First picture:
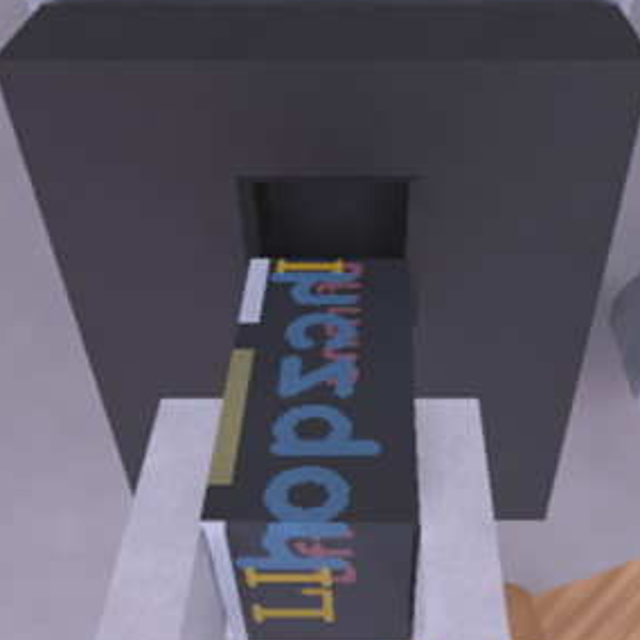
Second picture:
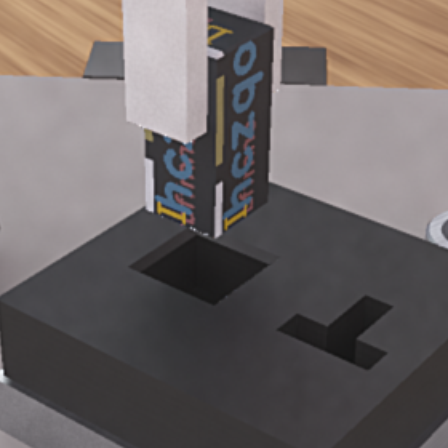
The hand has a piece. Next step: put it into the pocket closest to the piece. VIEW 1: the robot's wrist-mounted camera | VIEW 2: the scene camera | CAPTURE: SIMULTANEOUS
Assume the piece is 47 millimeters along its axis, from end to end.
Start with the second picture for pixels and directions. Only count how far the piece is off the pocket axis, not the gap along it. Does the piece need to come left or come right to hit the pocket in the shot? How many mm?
Left, 0.7 mm
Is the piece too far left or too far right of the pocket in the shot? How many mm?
Right, 0.7 mm
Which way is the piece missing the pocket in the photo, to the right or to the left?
It's missing it to the right.
